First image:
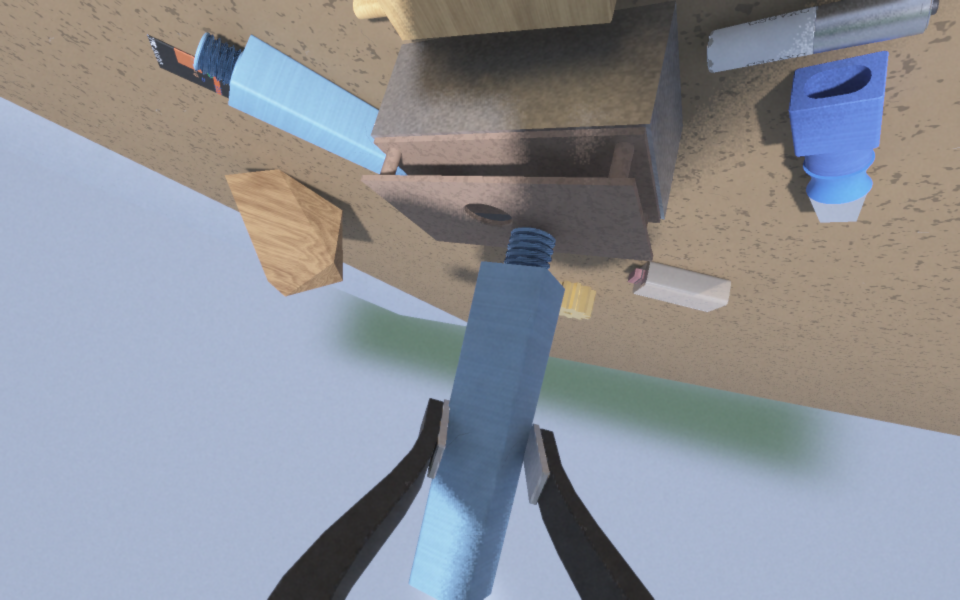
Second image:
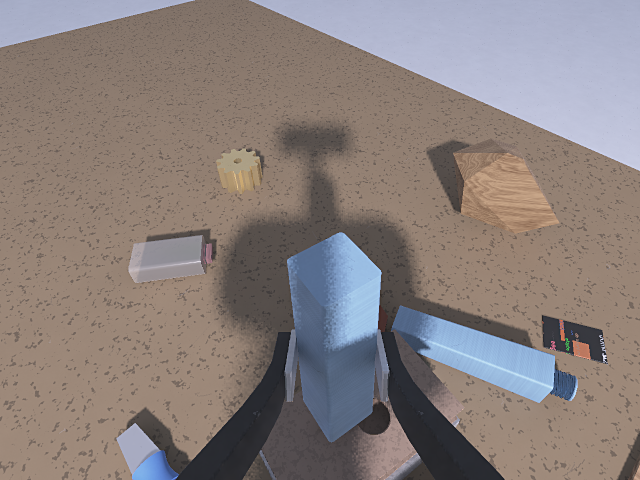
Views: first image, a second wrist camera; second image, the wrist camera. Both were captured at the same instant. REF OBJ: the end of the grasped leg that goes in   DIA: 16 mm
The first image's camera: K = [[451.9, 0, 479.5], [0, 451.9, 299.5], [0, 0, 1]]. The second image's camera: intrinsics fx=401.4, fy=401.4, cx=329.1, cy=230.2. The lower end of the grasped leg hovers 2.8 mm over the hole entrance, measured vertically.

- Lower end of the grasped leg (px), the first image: [533, 236]
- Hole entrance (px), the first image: [487, 215]
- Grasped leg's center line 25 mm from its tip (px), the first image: [516, 306]
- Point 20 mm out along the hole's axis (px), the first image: [472, 270]
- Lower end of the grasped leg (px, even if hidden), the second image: [337, 416]
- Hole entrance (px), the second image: [372, 415]
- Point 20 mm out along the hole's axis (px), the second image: [375, 398]
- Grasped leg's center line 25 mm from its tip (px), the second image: [337, 395]
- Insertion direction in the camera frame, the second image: [0.01, 0.69, 0.72]
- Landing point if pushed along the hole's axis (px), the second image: [337, 418]
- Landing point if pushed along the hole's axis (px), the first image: [535, 228]

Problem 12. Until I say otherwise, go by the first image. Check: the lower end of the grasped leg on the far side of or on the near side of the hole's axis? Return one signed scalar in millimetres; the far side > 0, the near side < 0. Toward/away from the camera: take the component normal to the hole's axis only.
0.4

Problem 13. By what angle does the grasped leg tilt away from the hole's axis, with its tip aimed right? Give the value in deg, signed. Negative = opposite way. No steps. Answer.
-1.0

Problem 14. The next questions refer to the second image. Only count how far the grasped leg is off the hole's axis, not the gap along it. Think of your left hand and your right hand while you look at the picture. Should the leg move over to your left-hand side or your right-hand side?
It should move over to the right-hand side.

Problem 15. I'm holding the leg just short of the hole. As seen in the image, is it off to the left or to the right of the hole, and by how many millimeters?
To the left, 16.3 mm
